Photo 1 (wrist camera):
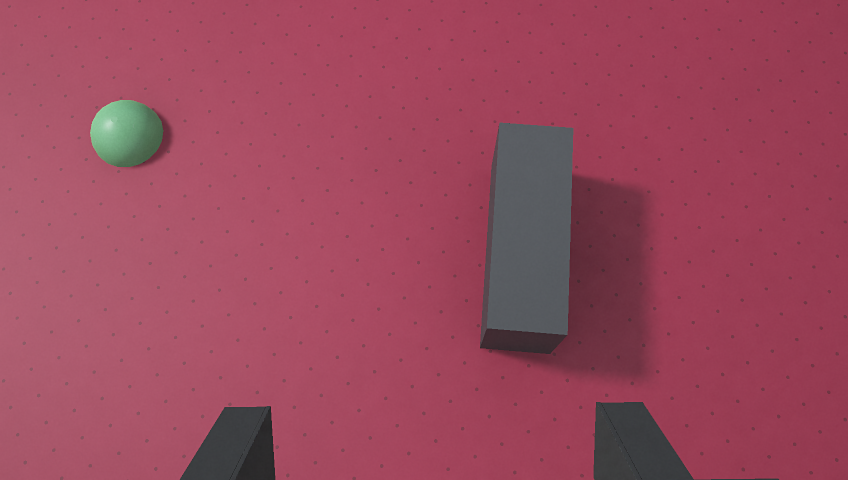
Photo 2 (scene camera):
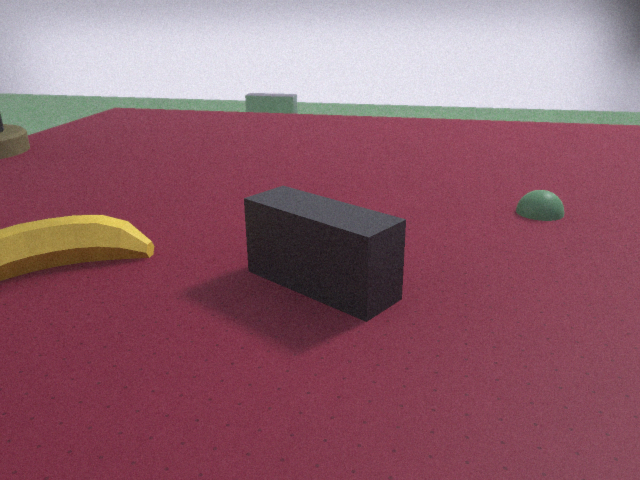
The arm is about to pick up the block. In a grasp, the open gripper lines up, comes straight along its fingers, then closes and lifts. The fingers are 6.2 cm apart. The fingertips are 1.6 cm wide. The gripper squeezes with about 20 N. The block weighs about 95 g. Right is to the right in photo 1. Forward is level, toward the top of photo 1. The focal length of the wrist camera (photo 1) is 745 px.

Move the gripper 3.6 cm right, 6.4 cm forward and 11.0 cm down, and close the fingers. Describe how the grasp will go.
The fingers miss it, and close on air.
